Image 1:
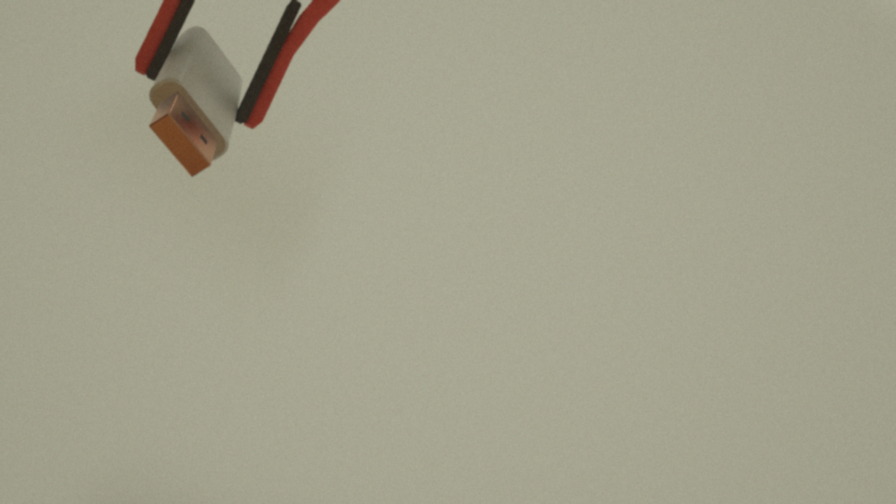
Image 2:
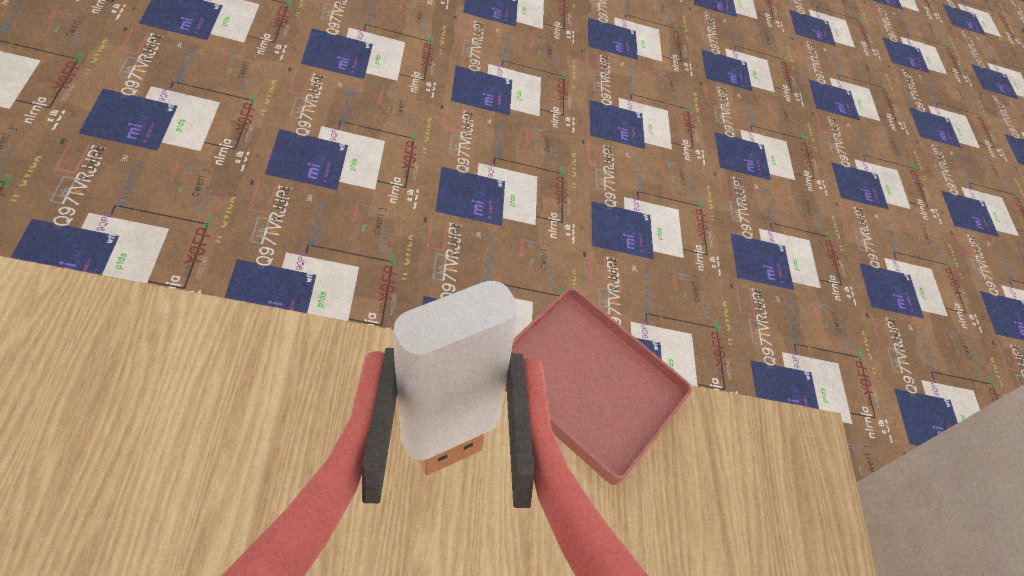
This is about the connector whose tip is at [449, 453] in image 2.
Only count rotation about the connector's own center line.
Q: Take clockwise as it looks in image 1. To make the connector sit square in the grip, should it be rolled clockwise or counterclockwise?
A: counterclockwise
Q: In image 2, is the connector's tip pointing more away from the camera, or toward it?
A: away
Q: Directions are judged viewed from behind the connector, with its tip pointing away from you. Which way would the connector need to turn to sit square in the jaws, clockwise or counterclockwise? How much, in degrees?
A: clockwise, 28°
